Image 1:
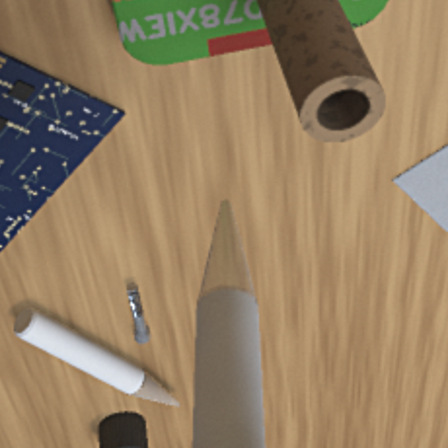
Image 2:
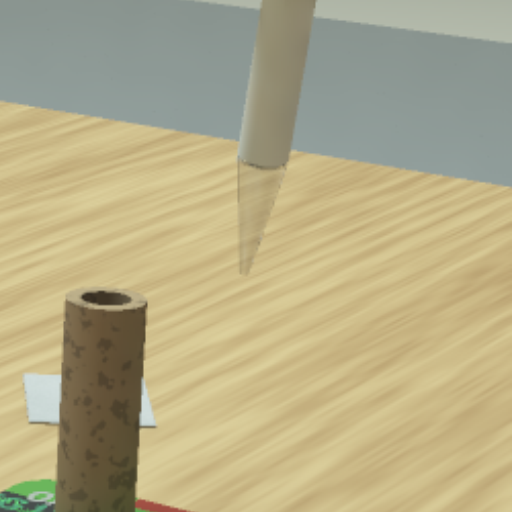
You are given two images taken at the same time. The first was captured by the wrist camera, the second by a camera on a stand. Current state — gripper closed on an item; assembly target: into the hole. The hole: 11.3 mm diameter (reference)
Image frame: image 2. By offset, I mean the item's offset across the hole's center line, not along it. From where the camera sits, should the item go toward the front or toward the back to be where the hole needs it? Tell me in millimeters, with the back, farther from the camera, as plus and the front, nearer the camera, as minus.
+1.3 mm
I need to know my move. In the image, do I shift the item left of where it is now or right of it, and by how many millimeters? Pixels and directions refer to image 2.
Left of it, 29.6 mm
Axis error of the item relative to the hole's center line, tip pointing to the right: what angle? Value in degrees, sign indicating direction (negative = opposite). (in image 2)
-5
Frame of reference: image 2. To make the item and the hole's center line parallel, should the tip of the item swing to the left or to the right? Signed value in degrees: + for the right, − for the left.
5
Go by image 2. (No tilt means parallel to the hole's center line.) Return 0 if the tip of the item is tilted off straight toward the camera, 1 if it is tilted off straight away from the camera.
1
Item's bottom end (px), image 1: (225, 203)
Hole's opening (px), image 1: (343, 110)
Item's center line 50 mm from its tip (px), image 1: (228, 420)
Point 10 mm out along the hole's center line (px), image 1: (357, 143)
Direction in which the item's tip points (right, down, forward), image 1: [0.00, -0.54, 0.84]
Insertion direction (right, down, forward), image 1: [-0.17, -0.62, 0.77]
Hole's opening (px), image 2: (106, 298)
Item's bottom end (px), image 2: (243, 273)
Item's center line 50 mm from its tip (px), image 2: (278, 62)
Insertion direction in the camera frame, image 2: [-0.02, 0.97, 0.25]
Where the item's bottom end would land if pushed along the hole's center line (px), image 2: (241, 308)
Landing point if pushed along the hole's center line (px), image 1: (219, 175)
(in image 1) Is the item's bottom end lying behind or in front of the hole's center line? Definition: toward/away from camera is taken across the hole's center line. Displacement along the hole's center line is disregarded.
Behind
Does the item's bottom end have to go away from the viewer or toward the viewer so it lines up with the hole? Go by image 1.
Toward
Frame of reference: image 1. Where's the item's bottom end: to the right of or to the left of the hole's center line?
Left
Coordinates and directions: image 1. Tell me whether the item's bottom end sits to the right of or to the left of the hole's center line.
Left
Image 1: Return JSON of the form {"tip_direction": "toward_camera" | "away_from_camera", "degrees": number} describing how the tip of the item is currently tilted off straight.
{"tip_direction": "away_from_camera", "degrees": 9}
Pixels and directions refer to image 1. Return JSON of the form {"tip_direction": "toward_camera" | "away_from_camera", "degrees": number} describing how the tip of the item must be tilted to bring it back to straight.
{"tip_direction": "toward_camera", "degrees": 9}
